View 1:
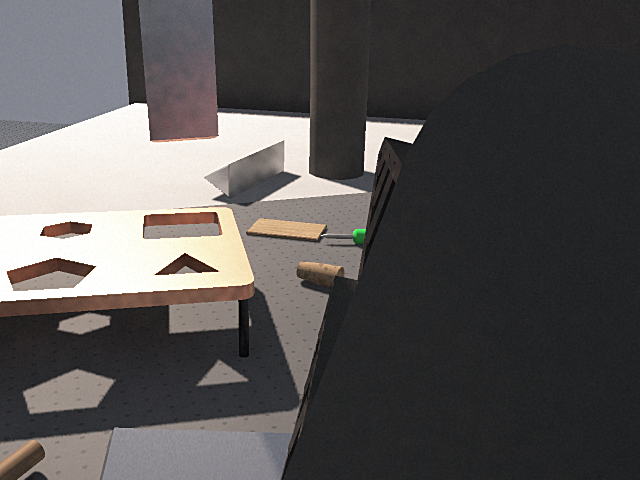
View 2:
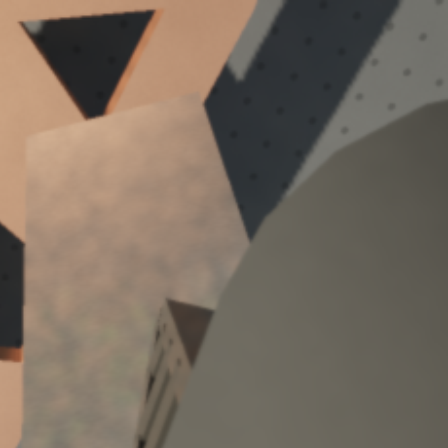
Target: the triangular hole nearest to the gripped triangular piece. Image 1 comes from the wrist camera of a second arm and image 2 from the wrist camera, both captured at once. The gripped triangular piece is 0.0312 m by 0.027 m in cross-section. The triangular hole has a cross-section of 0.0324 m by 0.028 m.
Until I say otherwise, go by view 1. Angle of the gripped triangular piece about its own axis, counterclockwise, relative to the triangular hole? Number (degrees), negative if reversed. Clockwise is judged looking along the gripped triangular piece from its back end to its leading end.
+10
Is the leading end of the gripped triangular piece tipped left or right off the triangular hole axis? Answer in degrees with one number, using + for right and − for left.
+1
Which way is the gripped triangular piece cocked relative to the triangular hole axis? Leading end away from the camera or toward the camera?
toward
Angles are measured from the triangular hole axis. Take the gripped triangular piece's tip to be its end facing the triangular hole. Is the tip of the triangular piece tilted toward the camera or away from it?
toward
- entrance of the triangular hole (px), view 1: (186, 266)
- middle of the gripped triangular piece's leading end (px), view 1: (181, 137)
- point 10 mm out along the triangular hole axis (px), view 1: (185, 247)
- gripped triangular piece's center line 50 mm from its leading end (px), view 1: (173, 24)
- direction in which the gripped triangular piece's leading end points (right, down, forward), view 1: [0.00, 0.95, 0.33]
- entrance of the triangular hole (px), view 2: (94, 58)
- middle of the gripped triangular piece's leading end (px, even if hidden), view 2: (123, 159)
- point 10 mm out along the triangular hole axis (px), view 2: (97, 71)
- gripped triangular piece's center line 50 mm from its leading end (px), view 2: (142, 279)
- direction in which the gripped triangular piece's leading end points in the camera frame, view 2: [-0.01, -0.56, 0.83]
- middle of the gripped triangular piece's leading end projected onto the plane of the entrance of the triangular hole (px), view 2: (94, 56)
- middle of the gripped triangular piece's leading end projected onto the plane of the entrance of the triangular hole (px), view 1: (186, 266)
